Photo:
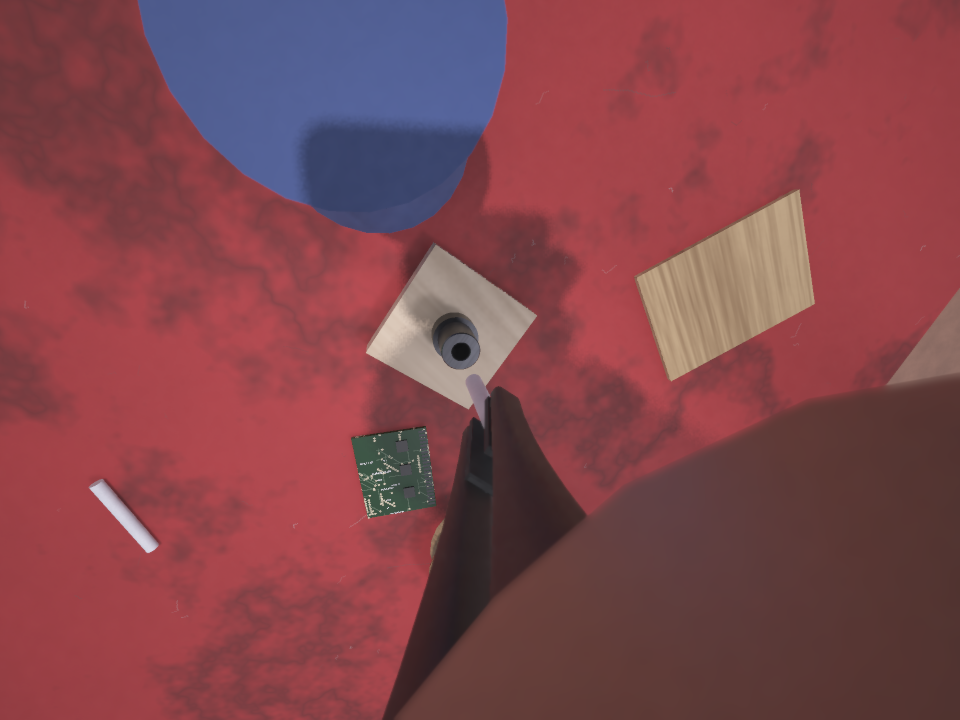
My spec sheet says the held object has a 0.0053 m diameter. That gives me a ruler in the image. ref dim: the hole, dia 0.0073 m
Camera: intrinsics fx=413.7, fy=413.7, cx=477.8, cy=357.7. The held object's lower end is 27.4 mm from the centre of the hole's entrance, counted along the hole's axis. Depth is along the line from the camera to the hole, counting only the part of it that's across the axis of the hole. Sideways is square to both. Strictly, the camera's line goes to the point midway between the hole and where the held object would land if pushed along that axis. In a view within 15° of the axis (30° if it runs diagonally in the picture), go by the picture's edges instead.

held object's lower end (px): [473, 381]
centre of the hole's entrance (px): [461, 351]
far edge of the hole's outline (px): [464, 359]
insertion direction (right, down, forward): [-0.18, -0.36, 0.92]
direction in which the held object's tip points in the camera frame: [-0.21, -0.38, 0.90]
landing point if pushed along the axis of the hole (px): [461, 352]
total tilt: 2 deg
